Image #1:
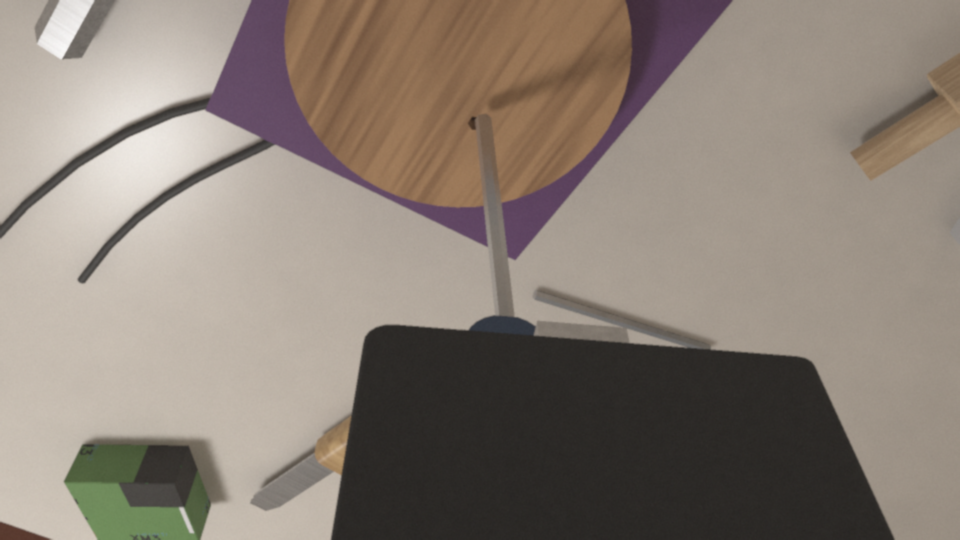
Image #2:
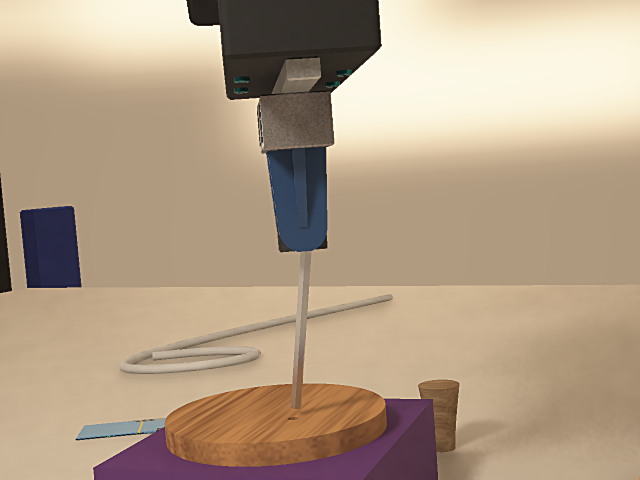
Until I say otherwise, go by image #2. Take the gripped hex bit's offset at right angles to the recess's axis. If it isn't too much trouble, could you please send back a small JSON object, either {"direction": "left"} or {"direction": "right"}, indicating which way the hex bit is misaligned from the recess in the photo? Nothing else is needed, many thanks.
{"direction": "right"}
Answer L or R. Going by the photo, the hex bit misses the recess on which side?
R
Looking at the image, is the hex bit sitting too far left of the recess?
No
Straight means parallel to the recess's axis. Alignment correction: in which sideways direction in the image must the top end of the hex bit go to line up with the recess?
Left
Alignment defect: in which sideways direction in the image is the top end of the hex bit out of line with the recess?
Right
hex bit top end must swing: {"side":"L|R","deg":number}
{"side":"L","deg":7}
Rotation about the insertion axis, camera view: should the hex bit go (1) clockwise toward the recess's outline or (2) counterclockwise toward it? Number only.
1
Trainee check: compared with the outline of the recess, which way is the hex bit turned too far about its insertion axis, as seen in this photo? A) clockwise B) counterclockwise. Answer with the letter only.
B
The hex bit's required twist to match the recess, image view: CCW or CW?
CW
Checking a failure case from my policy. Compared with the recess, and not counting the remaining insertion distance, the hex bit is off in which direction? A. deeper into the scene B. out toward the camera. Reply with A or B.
A
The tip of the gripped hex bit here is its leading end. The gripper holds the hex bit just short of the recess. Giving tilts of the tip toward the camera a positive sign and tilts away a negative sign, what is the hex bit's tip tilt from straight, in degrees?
-17°
